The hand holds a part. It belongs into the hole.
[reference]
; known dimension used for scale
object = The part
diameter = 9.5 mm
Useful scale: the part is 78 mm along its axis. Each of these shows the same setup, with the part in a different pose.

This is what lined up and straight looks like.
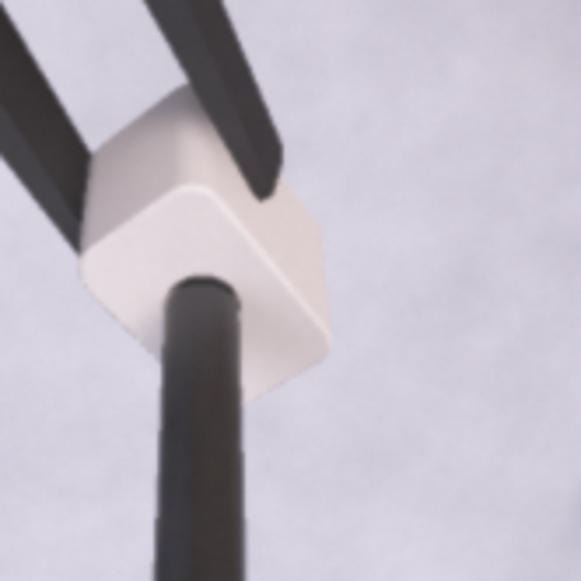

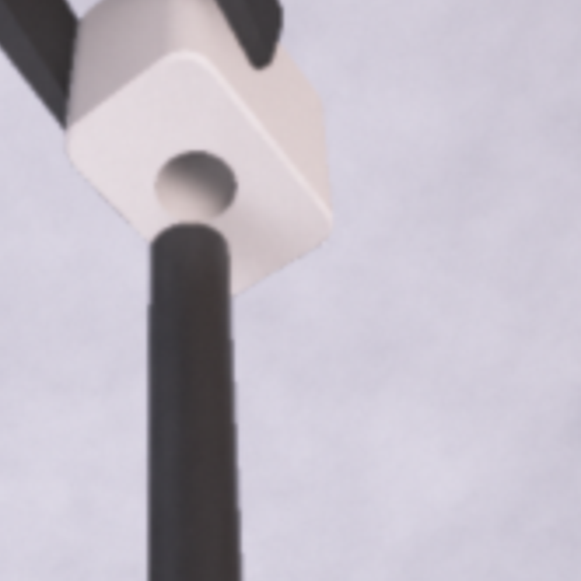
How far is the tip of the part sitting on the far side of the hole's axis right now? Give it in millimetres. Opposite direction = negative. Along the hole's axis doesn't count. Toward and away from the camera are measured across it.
3.5
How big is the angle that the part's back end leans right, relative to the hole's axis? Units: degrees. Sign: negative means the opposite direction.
1
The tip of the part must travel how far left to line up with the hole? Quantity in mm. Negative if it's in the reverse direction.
-0.7
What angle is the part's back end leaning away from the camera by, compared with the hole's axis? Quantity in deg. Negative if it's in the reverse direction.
5
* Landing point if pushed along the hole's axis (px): (189, 212)
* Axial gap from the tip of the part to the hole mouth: 7.5 mm

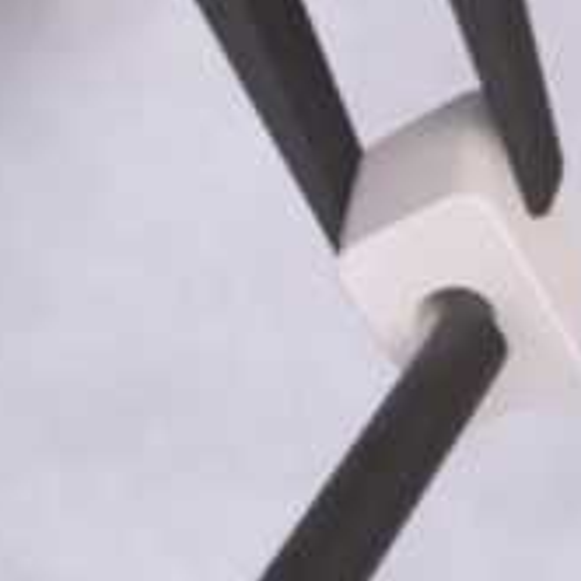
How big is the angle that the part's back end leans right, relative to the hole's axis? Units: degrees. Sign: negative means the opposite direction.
-17
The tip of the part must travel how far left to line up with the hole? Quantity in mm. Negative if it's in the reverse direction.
2.0
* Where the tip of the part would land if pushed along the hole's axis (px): (472, 321)
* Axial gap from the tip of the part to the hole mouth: 4.6 mm

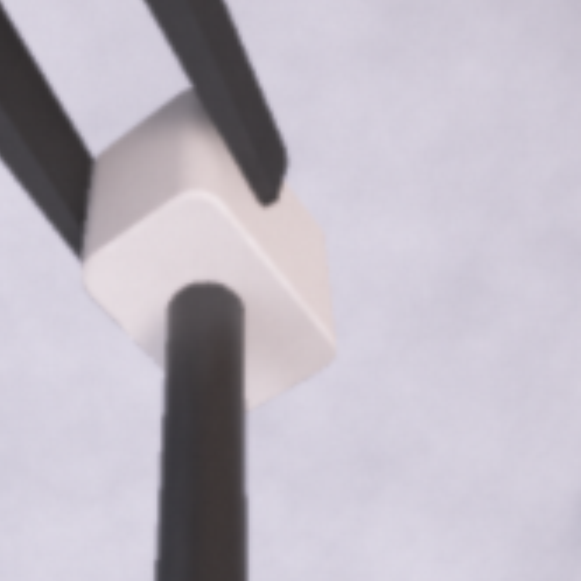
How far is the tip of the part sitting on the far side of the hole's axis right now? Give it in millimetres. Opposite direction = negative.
0.0
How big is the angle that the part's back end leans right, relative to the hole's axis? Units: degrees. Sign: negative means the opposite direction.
0
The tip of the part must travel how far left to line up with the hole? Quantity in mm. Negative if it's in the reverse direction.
0.0
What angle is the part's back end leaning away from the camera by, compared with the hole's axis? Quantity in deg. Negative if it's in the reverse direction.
0
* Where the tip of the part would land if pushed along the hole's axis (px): (205, 314)
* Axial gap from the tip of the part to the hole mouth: 0.2 mm

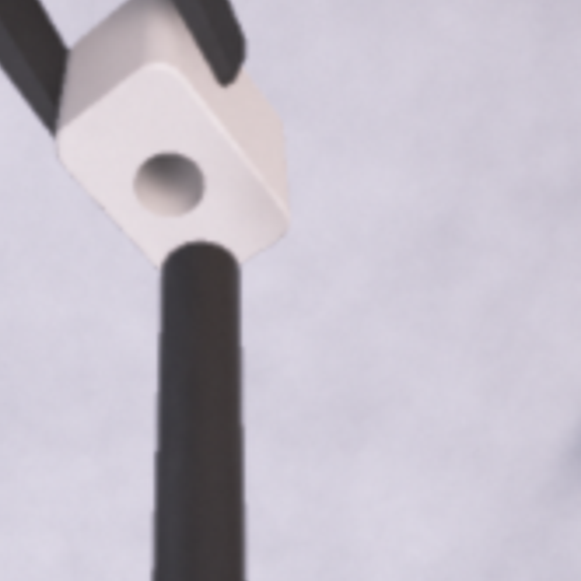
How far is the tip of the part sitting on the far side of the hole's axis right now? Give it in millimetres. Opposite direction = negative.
-4.3
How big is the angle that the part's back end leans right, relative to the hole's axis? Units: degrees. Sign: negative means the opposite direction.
0
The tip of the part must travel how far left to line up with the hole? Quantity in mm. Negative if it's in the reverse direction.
4.1
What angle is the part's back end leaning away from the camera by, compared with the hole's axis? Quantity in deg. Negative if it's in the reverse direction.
6
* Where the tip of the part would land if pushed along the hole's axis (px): (201, 156)
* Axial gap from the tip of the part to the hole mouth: 25.6 mm

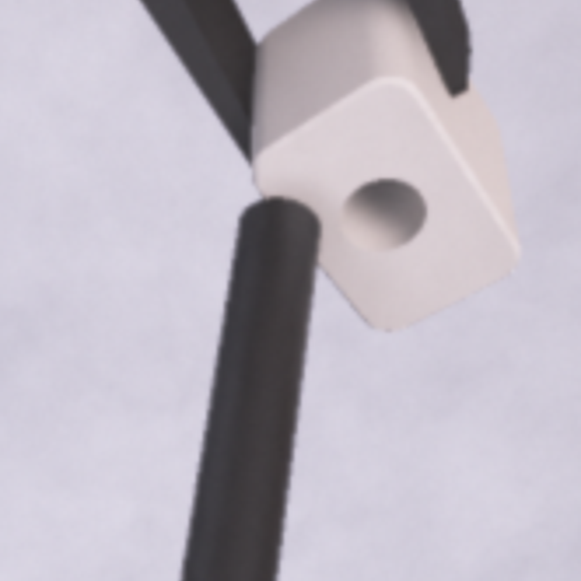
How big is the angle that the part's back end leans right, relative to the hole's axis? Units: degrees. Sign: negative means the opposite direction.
-7
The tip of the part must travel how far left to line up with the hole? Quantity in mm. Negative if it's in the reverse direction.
-11.5
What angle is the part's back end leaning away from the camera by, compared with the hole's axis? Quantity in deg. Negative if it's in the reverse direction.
10
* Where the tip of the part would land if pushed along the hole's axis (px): (279, 213)
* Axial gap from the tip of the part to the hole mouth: 2.6 mm

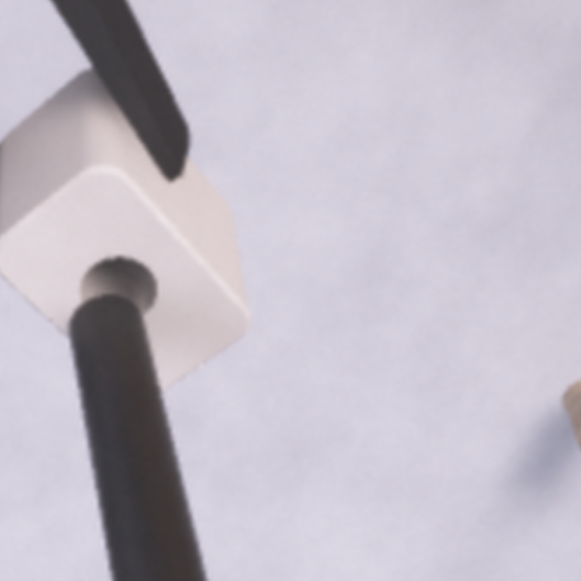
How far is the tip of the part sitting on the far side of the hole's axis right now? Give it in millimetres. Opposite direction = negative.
2.4
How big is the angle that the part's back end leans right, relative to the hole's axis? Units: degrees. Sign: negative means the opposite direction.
5
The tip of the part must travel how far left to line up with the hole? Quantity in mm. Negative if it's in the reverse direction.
-1.8
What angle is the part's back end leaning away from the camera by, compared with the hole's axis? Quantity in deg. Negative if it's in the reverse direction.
0
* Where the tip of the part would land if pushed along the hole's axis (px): (105, 307)
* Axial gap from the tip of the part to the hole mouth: 4.0 mm

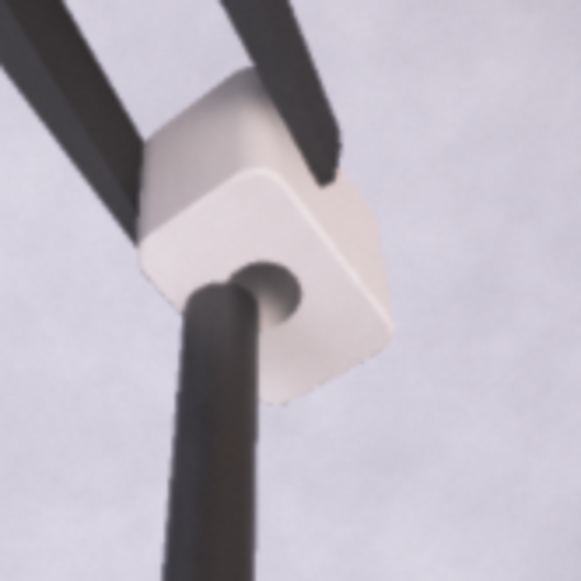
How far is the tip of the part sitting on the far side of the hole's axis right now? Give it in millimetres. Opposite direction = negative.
1.9
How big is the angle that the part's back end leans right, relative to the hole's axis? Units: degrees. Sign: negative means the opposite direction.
-2
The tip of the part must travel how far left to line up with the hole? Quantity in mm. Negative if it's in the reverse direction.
-5.0
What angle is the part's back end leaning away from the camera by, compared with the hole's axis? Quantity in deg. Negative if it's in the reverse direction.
1
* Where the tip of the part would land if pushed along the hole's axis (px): (221, 311)
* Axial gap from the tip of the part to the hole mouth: 0.6 mm
